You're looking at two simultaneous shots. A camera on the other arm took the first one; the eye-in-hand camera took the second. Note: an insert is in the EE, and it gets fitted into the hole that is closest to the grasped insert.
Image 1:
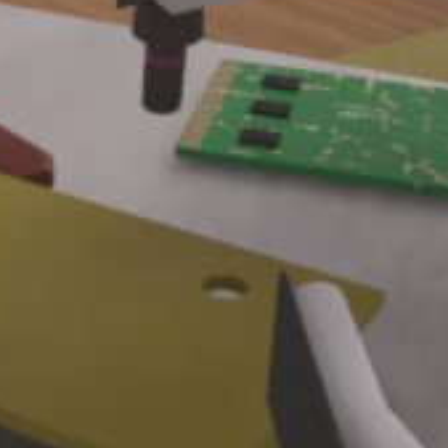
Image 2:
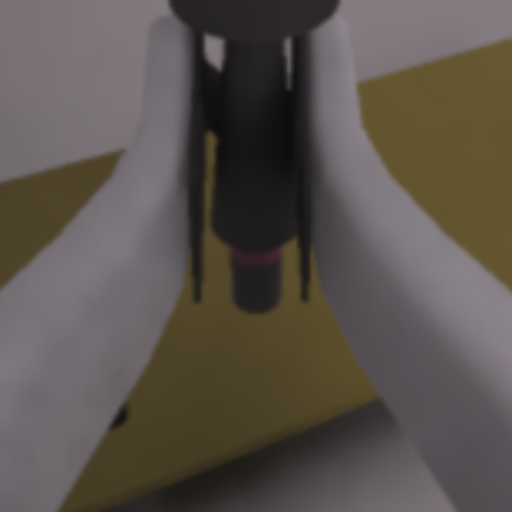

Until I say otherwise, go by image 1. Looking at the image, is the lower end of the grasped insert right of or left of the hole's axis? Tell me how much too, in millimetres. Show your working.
Tip at (161, 104), hole at (225, 286)
Gap along the axis ≈ 20.2 mm
Pushed straight in, it lands at (151, 239)
Its miss has a component of 78.3 px left
Scale that way ≈ 7.44 px/mm
Offset = 78.3 / 7.44 = 10.5 mm
Answer: 10.5 mm left

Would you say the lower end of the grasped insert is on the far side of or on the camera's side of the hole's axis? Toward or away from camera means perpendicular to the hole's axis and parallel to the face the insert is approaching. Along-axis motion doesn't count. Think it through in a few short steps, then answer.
Image 1: tip at (161, 104), hole at (225, 286)
Image 2: tip at (256, 297), hole at (103, 409)
Let g be the gap along the axis, d the offset away from image 1's camera, and s the offset to the right in image 1
s ≈ -10.5 mm
In image 1 it looks 23.0 mm out along the axis: 0.87 g + 0.49 d + 0.02 s = 23.0
In image 2 it looks 12.9 mm out along the axis: 0.57 g - 0.49 d - 0.66 s = 12.9
Solving: g = 20.3 mm, d = 11.4 mm
Answer: far side

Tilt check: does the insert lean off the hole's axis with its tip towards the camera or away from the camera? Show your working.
If it were straight, the insert would be seen about 68° from end-on
It's seen about 59° from end-on
Its upper end leans 68 - 59 = 9° towards the camera, so its tip points away from the camera
Answer: away
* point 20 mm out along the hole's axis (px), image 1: (240, 146)
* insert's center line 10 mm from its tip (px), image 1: (167, 37)
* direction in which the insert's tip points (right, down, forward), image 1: [-0.03, 0.80, 0.60]
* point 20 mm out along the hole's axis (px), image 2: (110, 300)
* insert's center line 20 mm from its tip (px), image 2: (255, 149)
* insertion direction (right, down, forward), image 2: [-0.14, 0.82, 0.56]
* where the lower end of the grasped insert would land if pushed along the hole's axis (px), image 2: (235, 406)

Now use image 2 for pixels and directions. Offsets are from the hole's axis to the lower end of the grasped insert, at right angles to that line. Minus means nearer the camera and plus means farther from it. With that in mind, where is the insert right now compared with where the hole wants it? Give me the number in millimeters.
+3.1 mm

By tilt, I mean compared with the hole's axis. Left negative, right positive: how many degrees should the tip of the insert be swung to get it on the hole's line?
-8°

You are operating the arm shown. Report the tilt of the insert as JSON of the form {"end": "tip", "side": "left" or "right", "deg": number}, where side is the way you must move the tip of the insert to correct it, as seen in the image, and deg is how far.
{"end": "tip", "side": "left", "deg": 8}
